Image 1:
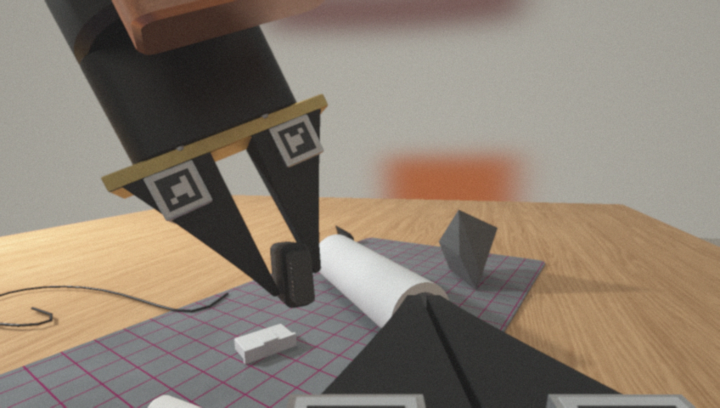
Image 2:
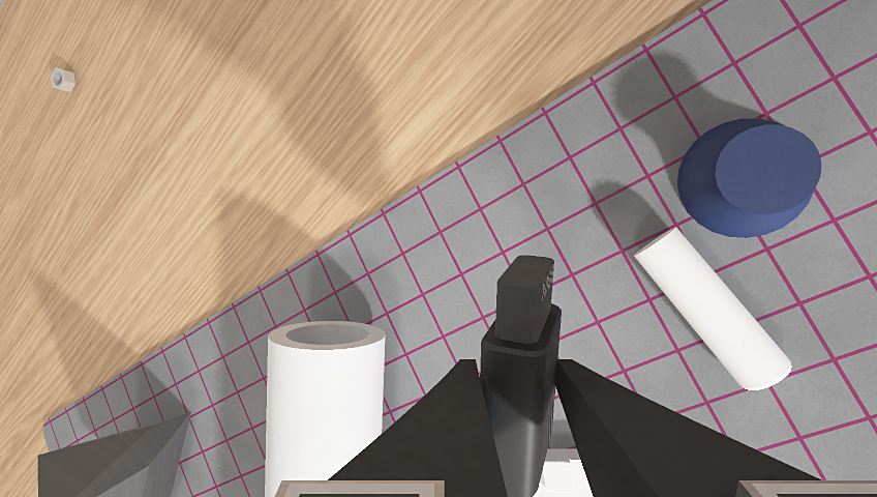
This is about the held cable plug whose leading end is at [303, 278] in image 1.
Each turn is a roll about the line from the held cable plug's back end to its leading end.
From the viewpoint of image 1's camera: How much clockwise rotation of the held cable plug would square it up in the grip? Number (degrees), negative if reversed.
-22
